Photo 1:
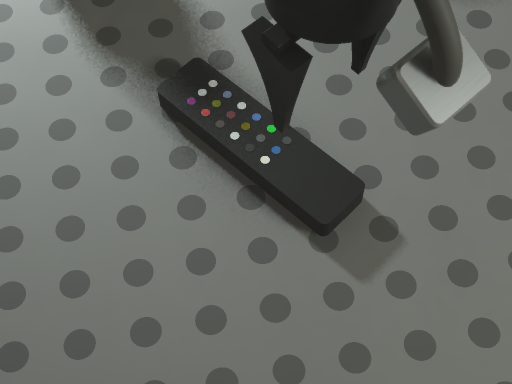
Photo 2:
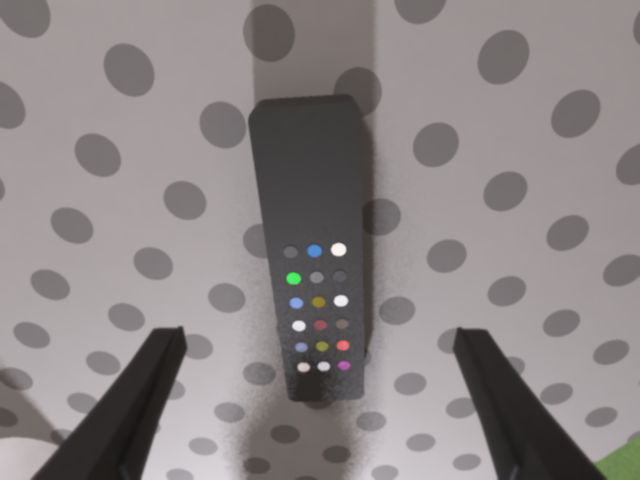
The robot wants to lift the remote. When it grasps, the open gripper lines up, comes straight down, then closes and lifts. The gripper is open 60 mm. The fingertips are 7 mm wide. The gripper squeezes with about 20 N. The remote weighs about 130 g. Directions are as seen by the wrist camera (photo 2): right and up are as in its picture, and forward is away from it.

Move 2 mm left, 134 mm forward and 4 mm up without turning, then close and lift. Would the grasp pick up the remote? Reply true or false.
true
